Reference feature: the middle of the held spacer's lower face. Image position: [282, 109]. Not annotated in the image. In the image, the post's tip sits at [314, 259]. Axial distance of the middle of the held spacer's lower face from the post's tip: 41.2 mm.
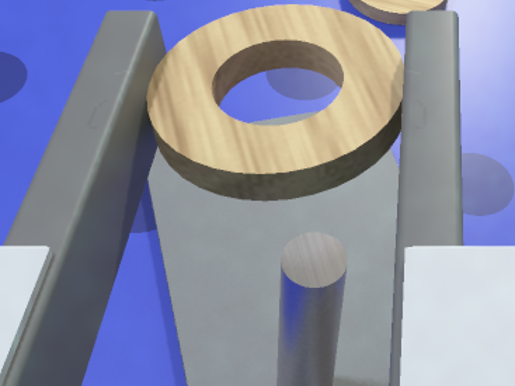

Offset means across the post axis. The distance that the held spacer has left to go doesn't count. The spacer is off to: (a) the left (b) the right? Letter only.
a

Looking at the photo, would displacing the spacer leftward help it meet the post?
No

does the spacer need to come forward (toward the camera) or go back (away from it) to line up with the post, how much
back, 6 mm

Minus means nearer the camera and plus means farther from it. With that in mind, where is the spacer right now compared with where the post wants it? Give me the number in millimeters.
-6 mm

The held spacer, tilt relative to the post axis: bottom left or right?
right

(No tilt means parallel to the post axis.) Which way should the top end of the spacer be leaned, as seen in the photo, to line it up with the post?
Right

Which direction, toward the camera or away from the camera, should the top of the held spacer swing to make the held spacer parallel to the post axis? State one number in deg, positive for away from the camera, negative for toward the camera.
-4

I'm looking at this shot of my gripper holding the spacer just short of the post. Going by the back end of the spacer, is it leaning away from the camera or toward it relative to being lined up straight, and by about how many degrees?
Away from the camera, 4°
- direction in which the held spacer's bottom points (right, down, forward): [0.00, 0.75, 0.66]
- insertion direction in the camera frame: [-0.14, 0.70, 0.70]
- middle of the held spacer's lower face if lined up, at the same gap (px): [329, 74]
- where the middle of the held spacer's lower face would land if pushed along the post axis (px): [276, 293]
